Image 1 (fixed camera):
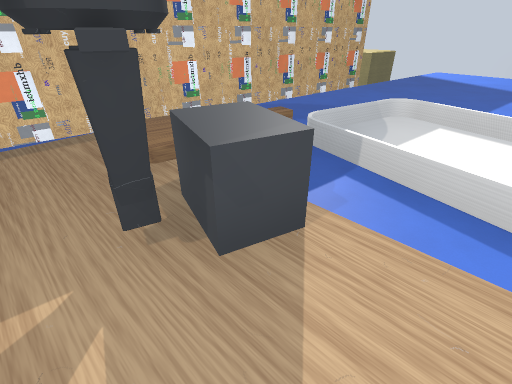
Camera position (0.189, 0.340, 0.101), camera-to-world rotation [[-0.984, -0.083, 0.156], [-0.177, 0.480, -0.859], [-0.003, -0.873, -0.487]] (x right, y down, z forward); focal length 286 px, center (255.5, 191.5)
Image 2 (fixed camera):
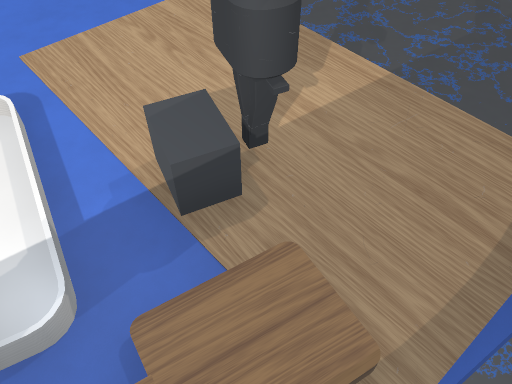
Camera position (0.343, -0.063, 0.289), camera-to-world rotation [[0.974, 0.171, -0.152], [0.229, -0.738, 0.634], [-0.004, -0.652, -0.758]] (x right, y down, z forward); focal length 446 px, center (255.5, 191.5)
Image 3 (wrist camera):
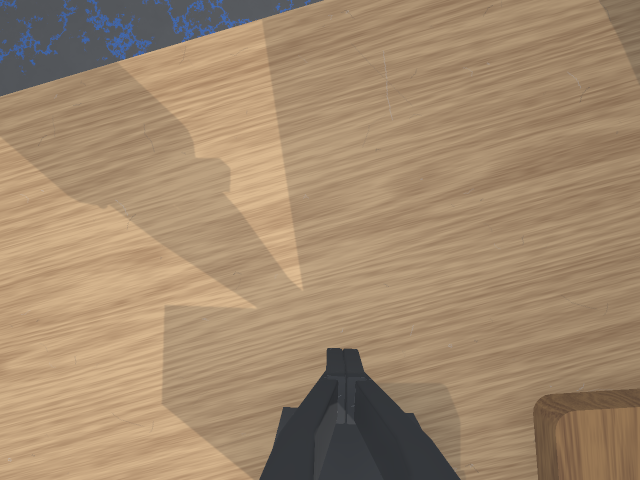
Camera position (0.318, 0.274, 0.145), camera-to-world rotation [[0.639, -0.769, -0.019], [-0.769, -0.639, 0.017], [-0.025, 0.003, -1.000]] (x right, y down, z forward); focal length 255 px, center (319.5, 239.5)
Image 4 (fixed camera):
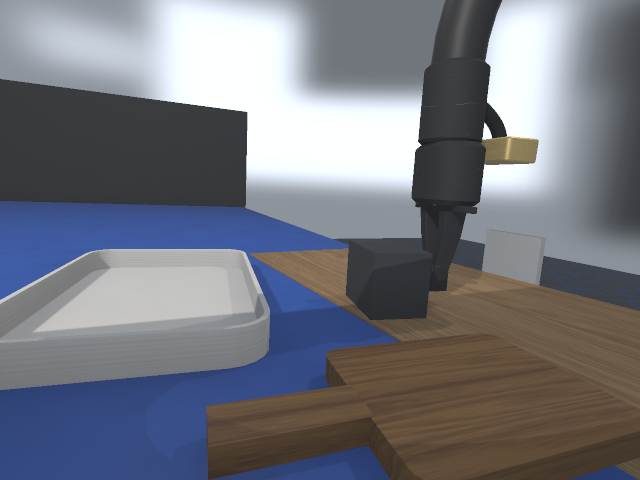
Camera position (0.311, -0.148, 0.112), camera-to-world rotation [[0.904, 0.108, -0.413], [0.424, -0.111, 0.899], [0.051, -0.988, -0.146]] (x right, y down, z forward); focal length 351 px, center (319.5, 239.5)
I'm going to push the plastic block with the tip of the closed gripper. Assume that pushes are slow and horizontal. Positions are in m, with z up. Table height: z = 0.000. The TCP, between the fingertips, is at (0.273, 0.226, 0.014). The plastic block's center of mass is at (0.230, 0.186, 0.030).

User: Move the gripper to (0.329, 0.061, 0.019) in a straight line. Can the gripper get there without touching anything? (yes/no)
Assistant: yes
